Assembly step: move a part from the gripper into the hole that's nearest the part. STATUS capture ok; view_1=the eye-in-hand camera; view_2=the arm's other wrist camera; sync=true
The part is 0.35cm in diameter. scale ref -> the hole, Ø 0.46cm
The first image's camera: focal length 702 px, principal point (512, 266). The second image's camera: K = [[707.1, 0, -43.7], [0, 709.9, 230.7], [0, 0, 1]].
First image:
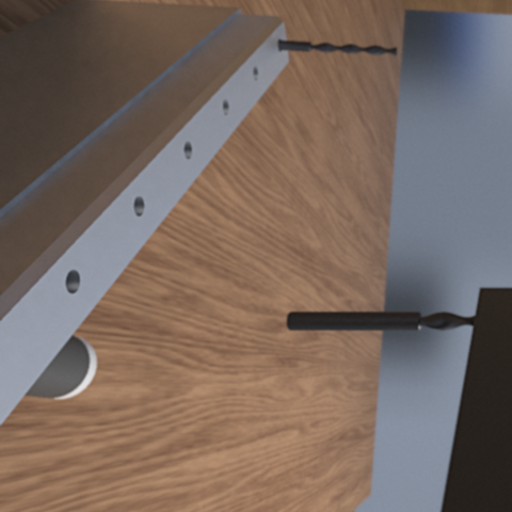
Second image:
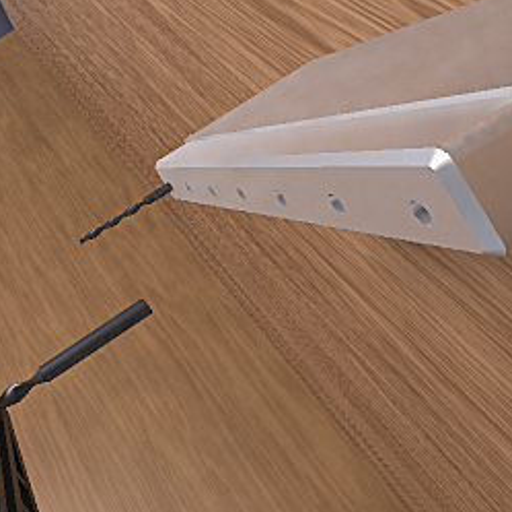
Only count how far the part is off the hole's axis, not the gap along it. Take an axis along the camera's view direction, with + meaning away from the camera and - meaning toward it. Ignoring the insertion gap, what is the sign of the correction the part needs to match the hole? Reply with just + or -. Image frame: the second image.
+
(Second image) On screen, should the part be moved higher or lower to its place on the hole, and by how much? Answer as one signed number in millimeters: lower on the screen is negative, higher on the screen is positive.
-1.8 mm
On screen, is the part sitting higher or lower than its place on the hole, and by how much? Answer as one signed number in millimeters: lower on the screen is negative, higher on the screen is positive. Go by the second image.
+1.8 mm
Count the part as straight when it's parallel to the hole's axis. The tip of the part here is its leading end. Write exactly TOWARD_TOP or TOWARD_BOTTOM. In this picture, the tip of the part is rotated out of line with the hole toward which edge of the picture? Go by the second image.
TOWARD_TOP
